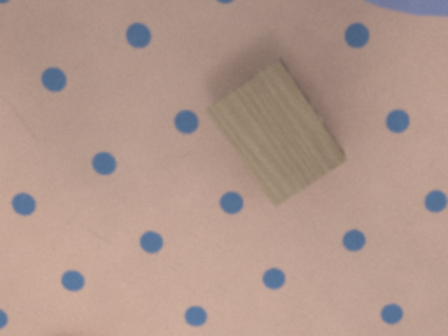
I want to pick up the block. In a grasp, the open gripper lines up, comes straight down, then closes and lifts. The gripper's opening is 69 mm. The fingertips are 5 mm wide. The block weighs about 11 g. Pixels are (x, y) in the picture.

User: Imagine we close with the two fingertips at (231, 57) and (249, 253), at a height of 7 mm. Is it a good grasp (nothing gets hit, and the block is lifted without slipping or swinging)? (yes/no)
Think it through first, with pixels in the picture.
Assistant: Way in: clear.
The fingers overlap it by 9 mm from their tips.
They meet a corner or a slope.
That's too steep for friction to hold.
Answer: no
